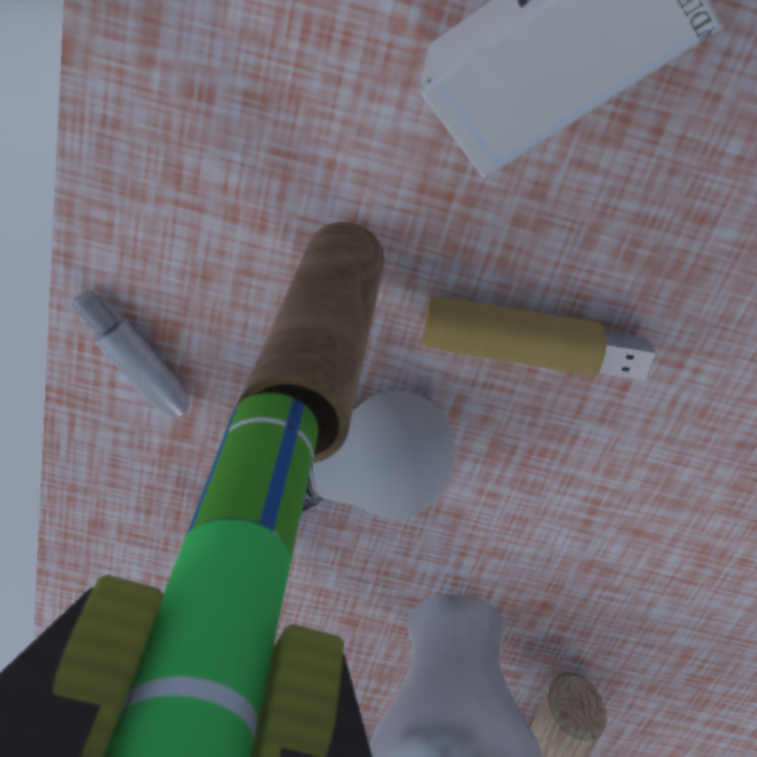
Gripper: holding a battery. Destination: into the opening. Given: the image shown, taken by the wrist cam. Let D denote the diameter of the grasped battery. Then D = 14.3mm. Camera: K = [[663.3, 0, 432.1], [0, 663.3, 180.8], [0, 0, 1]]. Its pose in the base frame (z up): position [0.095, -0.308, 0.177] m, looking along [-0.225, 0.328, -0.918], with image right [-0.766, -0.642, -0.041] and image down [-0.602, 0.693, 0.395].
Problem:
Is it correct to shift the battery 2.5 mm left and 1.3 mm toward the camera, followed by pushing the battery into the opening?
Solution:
No. That move goes the wrong way. Swing the battery's back end 2.5 degrees left, pivoting on its tip. Move the battery 2.5 mm right and 1.3 mm toward the camera. Then guide it straight in.

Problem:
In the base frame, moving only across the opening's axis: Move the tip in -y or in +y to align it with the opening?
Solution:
-y

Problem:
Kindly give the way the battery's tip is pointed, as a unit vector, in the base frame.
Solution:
[0.04, 0.01, -1.00]

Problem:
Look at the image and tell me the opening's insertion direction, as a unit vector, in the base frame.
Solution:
[0.00, 0.00, -1.00]

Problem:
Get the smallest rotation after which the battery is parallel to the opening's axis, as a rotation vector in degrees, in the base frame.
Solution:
[-1, 2, 0]

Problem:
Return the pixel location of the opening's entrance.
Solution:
(291, 422)

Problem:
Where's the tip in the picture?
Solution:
(274, 425)

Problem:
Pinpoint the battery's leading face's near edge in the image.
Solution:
(285, 393)

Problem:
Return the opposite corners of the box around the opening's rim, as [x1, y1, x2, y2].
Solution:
[244, 384, 339, 457]

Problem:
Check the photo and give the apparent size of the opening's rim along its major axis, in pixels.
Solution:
96 px

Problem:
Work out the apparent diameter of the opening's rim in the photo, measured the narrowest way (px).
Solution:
72 px

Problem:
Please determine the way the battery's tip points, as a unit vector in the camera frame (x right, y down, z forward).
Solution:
[0.00, -0.41, 0.91]

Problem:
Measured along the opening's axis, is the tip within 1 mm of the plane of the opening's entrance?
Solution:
Yes

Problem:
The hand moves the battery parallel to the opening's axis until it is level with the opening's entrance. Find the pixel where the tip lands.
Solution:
(275, 423)

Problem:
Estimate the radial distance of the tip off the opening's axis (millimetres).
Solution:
2.8 mm
